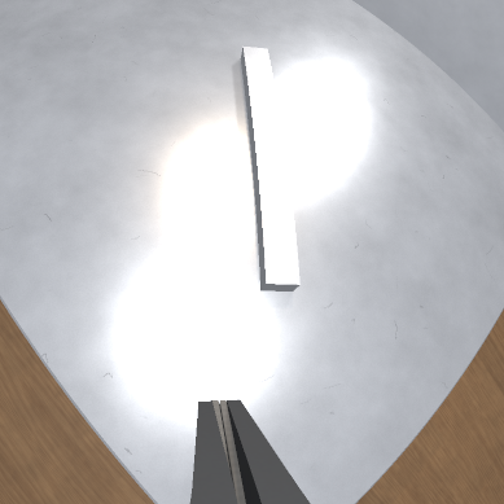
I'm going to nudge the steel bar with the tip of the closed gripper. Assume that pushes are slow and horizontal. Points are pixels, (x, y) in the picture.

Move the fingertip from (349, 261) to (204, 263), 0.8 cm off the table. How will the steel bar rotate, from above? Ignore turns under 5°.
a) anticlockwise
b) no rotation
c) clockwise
c
